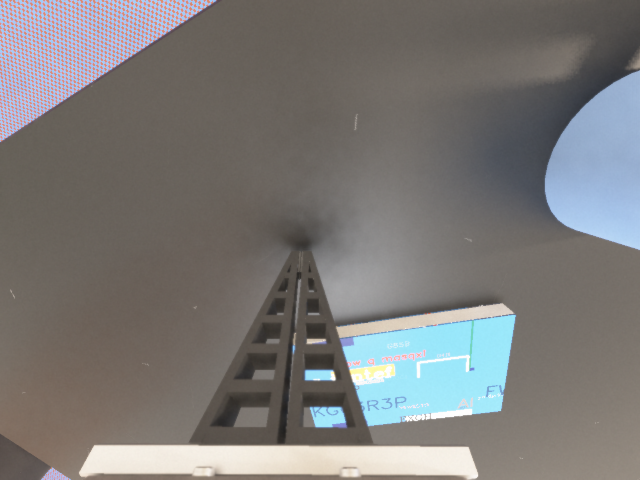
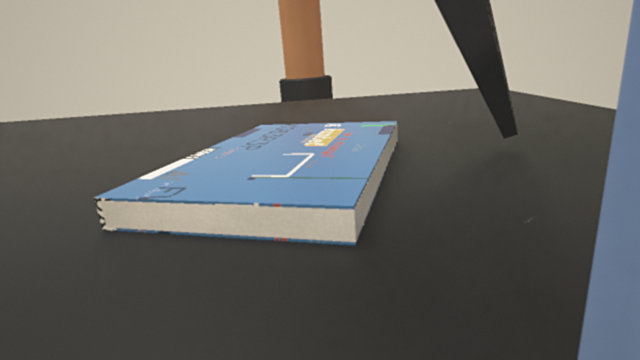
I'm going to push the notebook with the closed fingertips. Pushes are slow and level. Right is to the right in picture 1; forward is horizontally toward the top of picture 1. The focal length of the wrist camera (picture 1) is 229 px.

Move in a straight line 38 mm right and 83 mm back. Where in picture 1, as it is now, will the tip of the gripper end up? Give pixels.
(361, 368)

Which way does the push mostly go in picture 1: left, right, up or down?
down

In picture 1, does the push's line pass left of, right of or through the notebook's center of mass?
Left of it

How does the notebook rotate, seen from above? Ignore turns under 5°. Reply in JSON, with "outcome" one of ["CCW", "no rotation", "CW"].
{"outcome": "CCW"}

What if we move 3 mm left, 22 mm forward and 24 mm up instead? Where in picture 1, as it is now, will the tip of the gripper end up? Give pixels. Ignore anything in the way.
(288, 230)

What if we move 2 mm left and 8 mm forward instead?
(298, 241)
